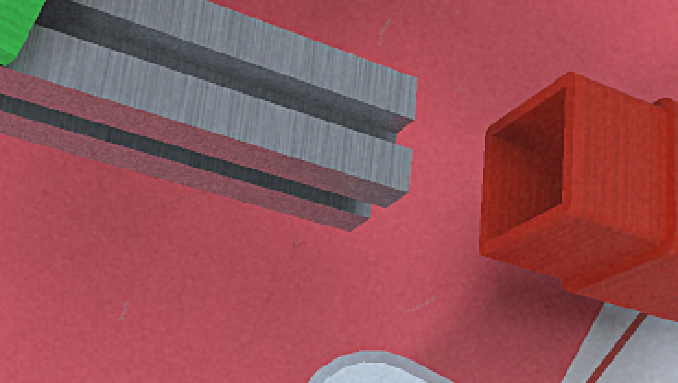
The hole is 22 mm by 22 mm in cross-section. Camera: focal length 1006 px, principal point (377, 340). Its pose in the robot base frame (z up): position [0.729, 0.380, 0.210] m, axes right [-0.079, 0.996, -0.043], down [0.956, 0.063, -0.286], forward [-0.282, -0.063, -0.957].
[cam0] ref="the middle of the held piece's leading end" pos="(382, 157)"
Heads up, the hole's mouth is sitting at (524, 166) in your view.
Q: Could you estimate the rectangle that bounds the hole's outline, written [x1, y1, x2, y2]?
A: [486, 86, 565, 242]

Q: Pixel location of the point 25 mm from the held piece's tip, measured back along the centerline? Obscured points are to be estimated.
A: (241, 112)

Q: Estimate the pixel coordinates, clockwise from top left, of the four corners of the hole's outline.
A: (492, 135), (565, 86), (562, 203), (486, 242)

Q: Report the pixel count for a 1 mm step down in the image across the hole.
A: 5.7

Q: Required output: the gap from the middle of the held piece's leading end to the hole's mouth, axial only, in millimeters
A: 27.8

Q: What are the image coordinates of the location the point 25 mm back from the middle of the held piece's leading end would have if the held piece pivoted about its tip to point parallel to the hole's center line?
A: (241, 112)

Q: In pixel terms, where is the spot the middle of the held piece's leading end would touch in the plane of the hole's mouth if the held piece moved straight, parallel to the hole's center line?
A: (519, 201)

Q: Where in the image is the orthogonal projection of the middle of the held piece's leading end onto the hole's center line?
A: (389, 120)

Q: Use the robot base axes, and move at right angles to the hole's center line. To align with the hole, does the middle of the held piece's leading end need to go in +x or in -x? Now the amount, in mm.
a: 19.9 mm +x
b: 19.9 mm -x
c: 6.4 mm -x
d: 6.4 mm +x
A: c

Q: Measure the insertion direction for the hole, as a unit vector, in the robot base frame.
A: [0.00, 0.86, -0.52]

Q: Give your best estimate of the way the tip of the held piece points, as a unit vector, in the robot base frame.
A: [0.00, 0.86, -0.52]

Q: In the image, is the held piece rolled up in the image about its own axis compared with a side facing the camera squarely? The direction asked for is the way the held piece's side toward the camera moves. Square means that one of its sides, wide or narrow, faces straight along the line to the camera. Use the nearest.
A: Yes

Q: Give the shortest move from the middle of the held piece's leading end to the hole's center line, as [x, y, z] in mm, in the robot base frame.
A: [-6.4, 0.6, 1.1]

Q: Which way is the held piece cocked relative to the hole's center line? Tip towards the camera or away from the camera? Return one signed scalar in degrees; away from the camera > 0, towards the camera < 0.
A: 0

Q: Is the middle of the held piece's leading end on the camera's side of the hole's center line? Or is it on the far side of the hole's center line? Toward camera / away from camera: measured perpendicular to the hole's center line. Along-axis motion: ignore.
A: Camera's side
